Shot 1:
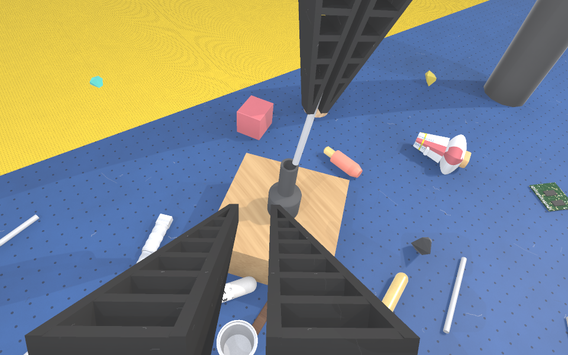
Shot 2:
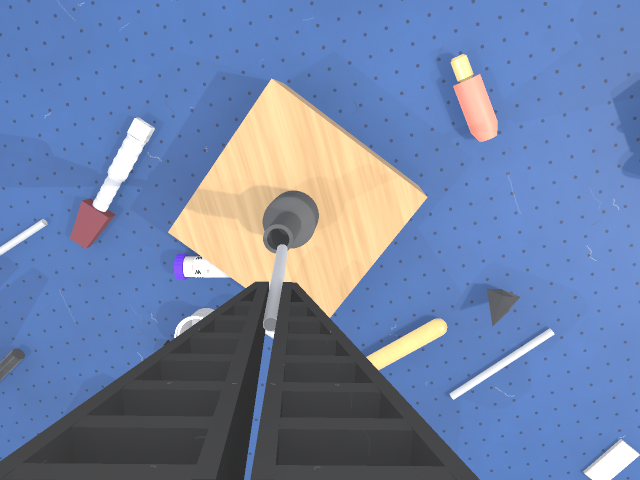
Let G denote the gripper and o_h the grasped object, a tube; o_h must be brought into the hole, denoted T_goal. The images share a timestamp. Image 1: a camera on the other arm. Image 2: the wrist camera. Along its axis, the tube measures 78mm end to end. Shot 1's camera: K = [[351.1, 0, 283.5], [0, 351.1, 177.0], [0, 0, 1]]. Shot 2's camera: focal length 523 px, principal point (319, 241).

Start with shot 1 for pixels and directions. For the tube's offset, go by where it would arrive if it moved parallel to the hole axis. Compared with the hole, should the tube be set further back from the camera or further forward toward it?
Further back
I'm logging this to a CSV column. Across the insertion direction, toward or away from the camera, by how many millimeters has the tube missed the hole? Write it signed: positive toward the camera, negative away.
1.7
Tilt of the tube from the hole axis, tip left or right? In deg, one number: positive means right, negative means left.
-6.0
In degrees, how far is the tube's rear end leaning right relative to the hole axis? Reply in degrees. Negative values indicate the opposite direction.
6.0
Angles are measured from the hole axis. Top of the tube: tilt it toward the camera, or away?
Toward
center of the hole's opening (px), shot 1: (289, 165)
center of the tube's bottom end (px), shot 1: (295, 163)
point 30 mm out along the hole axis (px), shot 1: (294, 135)
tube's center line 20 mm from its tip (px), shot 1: (301, 143)
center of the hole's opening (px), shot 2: (278, 239)
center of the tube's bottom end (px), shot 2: (282, 249)
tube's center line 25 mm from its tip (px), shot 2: (279, 267)
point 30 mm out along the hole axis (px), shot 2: (266, 257)
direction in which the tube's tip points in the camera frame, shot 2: [-0.03, -0.27, 0.96]
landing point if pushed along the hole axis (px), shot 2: (283, 246)
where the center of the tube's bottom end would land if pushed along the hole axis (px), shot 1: (294, 167)
